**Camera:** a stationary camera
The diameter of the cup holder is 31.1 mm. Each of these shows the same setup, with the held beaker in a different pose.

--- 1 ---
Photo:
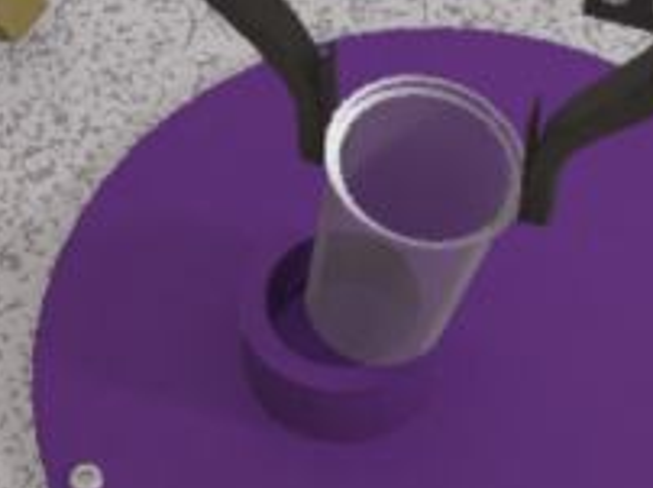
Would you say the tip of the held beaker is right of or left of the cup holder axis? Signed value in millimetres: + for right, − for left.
6.5
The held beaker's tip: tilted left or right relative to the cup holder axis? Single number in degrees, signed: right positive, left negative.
-11
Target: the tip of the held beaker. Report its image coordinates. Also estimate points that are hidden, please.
(376, 303)

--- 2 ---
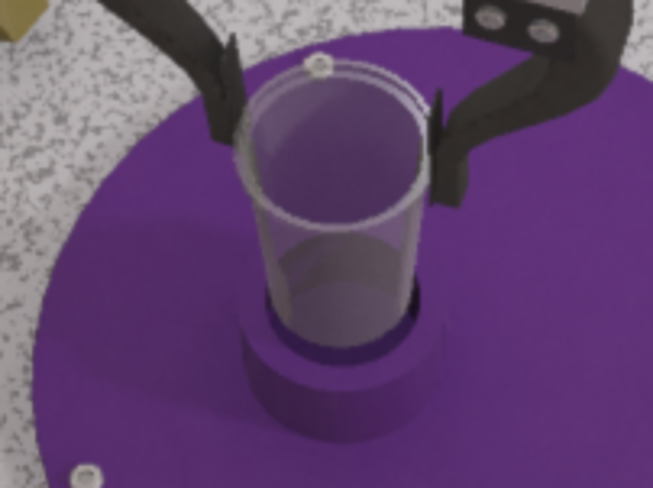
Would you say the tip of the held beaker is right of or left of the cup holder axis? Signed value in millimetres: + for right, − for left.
-0.3
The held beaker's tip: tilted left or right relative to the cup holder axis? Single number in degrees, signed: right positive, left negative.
0
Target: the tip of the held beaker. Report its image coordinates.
(340, 285)

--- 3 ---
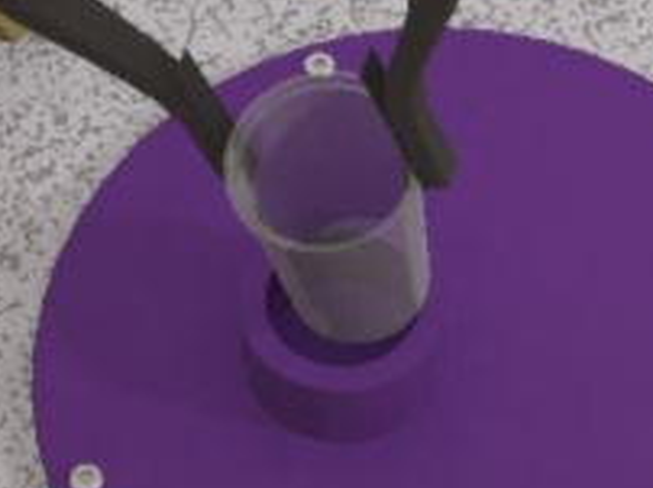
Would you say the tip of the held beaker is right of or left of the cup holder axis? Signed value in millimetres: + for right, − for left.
3.4
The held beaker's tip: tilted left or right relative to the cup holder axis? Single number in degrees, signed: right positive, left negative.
7
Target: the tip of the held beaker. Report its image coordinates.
(359, 278)

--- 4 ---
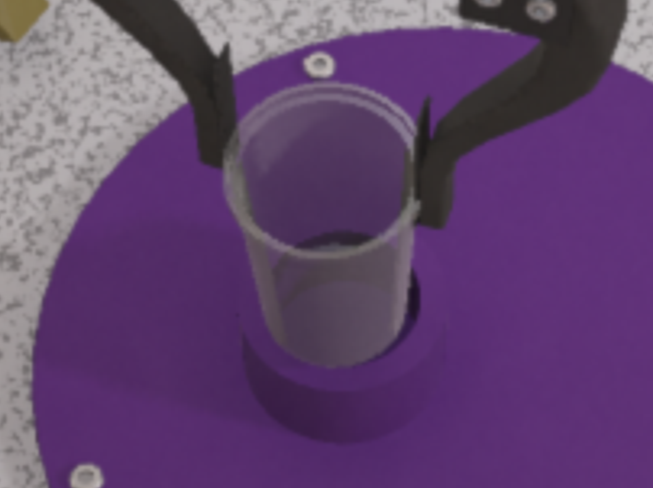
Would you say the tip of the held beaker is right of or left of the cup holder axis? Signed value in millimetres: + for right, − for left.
-1.6
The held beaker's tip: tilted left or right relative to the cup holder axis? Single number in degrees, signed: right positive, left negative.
1
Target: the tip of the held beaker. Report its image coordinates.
(334, 304)

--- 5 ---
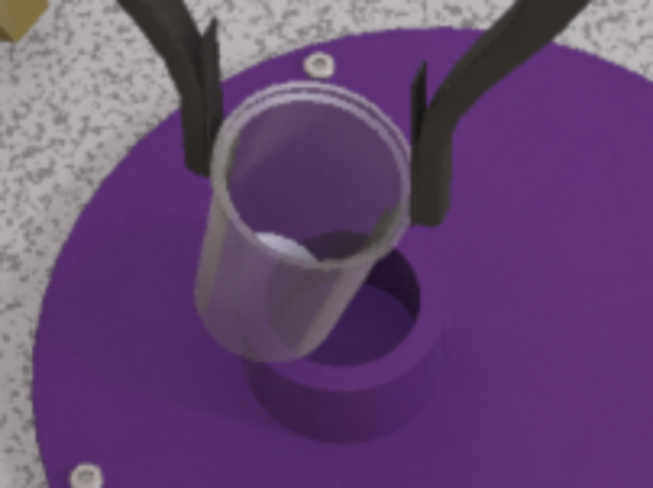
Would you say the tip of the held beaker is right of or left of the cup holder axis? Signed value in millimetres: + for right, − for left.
-14.8
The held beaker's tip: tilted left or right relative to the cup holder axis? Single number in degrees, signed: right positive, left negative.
-13
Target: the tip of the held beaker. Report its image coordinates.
(266, 296)

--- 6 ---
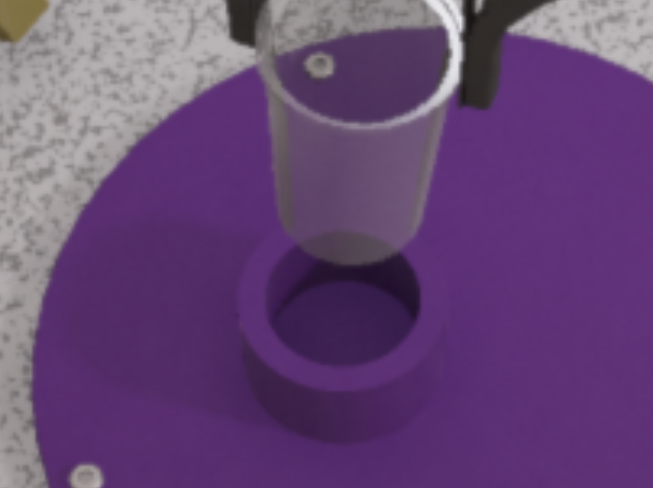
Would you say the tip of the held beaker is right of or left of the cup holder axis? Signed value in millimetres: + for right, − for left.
2.0
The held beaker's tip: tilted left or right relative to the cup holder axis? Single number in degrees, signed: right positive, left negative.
-3
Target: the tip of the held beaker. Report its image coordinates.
(350, 202)

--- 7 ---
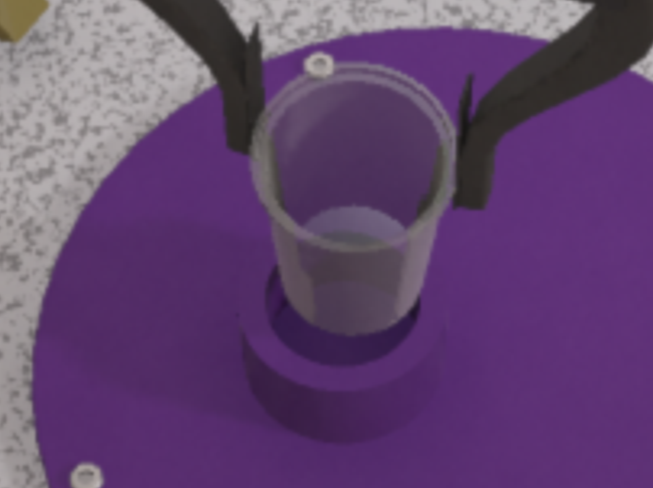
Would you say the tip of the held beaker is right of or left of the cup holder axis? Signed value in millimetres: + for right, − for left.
2.1
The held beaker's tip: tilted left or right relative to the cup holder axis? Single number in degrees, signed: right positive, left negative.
-1
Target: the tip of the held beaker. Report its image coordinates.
(352, 268)

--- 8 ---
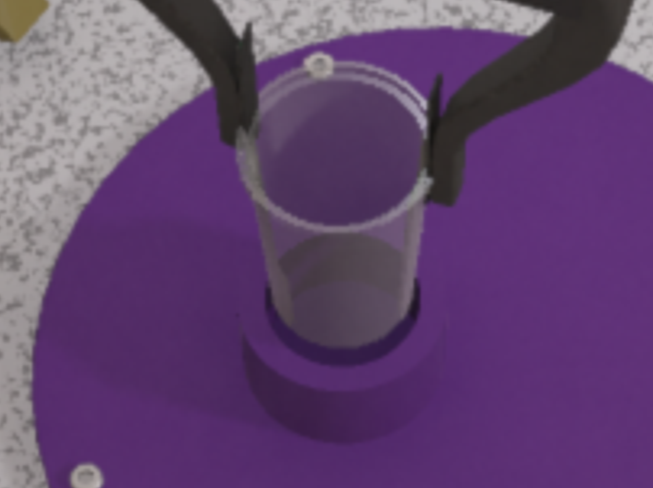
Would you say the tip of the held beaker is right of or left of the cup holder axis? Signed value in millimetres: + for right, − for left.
0.0
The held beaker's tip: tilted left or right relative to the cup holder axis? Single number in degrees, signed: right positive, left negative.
0
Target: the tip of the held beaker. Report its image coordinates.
(342, 286)
